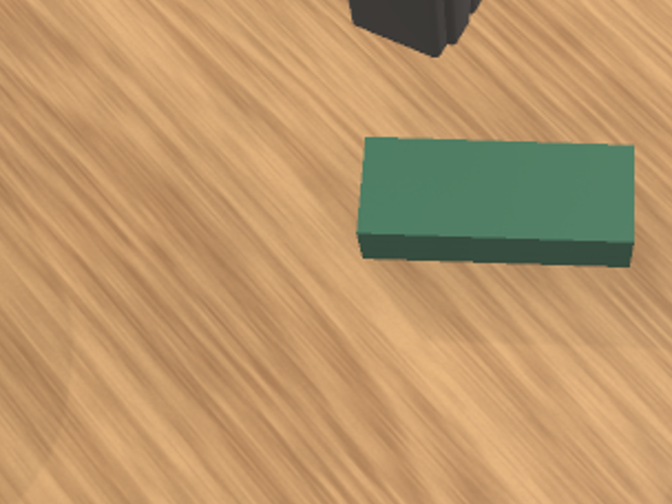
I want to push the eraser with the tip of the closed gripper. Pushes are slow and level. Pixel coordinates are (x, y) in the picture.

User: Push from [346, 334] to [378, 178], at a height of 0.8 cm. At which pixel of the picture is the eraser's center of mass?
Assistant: [497, 202]

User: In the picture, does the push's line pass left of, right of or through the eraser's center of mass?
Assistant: Left of it

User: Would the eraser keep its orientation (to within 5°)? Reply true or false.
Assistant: false
